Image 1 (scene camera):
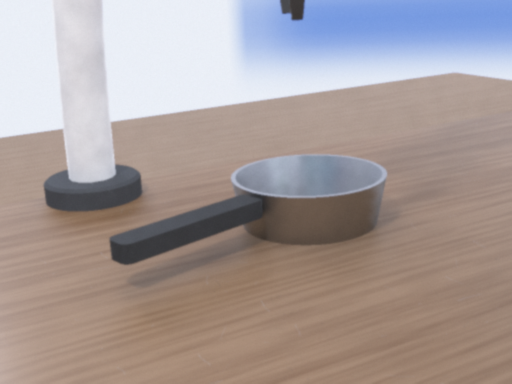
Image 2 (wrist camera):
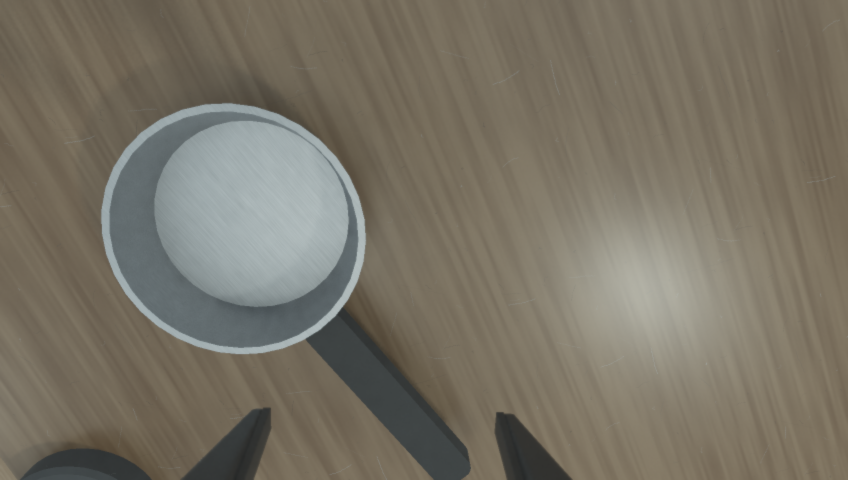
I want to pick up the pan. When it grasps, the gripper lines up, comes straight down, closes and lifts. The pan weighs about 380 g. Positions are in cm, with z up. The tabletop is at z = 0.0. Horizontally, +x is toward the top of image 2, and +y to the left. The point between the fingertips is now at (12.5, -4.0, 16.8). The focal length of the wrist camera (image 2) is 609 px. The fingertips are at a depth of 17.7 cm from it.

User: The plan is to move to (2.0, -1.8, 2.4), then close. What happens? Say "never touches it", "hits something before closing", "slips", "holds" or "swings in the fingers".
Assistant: hits something before closing

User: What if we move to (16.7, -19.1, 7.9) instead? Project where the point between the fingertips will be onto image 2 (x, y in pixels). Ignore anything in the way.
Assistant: (745, 204)

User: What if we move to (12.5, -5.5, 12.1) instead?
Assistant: (426, 346)

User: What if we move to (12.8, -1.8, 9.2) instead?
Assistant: (334, 309)

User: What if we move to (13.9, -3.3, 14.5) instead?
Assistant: (363, 340)

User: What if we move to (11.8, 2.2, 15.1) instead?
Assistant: (189, 412)

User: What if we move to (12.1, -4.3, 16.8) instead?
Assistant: (393, 430)

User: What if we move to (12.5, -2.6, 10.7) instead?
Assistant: (349, 331)
